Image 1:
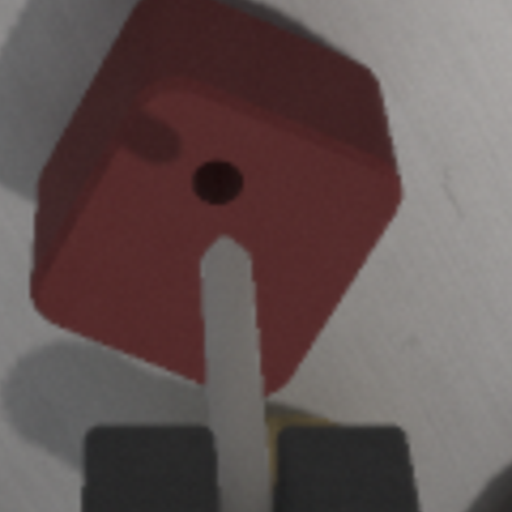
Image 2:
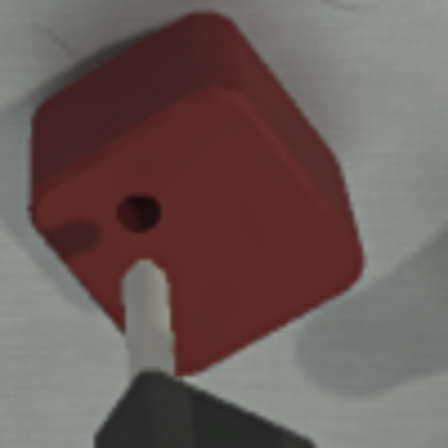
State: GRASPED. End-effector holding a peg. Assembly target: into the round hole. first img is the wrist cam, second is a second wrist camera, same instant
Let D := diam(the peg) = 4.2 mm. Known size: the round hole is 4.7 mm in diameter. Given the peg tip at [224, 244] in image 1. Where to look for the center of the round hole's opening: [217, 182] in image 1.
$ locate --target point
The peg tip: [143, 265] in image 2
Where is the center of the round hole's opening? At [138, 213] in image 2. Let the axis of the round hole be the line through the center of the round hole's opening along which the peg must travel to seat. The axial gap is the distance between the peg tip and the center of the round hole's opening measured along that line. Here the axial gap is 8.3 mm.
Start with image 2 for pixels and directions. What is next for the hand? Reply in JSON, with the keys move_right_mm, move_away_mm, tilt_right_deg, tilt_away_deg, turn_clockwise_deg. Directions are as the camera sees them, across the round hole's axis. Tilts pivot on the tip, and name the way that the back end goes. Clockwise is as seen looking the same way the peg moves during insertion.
{"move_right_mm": -0.1, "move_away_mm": 0.2, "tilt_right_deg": 0, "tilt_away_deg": 0, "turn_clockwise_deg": 0}
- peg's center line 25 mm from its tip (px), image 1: [240, 471]
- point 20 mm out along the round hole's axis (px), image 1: [228, 341]
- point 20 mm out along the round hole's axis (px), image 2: [148, 352]
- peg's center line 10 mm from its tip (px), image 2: [148, 337]
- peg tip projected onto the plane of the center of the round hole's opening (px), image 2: [140, 211]
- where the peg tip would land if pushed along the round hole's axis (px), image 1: [220, 182]

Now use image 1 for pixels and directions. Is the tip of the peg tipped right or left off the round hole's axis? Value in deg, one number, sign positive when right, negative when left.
0
